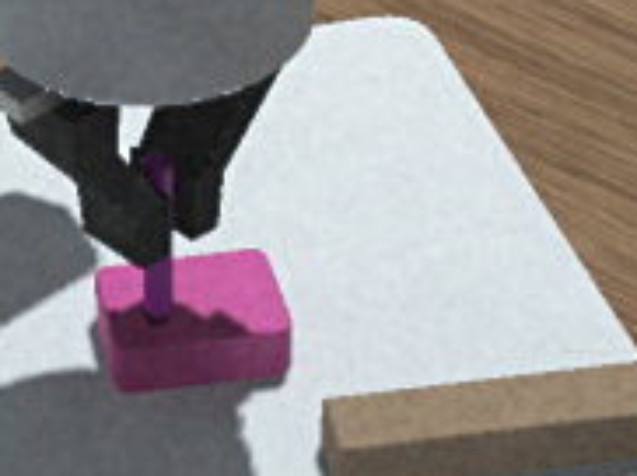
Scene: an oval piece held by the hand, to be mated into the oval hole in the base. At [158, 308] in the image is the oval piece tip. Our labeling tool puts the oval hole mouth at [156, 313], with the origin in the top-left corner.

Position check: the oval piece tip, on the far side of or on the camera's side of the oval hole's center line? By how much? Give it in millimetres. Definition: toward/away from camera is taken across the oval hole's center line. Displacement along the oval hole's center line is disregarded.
camera's side, 1.6 mm

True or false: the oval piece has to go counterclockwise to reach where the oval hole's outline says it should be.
False.

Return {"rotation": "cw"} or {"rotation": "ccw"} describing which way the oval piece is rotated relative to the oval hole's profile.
{"rotation": "ccw"}

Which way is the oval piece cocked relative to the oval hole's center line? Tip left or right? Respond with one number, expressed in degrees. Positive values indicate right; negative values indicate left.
0
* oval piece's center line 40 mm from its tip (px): [156, 183]
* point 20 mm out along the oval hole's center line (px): [156, 252]
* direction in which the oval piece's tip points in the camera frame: [0.06, 0.80, 0.60]
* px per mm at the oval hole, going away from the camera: 2.4
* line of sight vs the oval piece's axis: 51°
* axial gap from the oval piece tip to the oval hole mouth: 2.9 mm
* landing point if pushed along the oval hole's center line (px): [158, 316]
